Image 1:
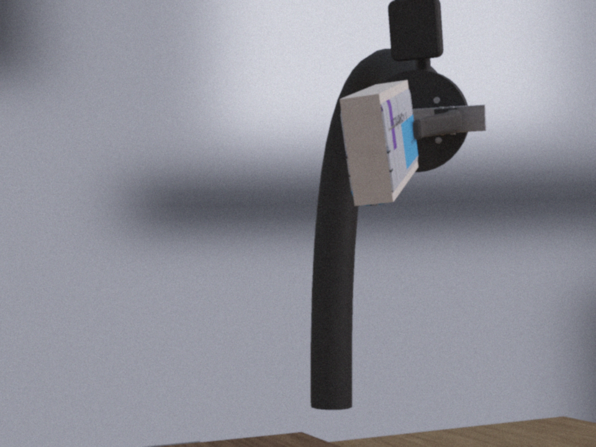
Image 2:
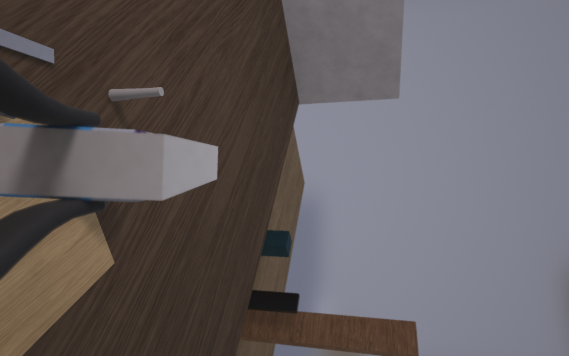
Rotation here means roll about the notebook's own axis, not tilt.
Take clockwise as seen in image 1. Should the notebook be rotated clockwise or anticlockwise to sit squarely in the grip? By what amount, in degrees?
Clockwise, 4.0°
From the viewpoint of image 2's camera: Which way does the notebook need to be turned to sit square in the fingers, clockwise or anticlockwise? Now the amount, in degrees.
Anticlockwise, 4.0°
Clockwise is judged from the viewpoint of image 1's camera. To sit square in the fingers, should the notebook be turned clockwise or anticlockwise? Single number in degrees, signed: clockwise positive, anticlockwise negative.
4.0
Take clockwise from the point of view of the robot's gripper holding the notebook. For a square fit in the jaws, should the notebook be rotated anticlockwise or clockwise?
Anticlockwise
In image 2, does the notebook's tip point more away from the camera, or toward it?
Away
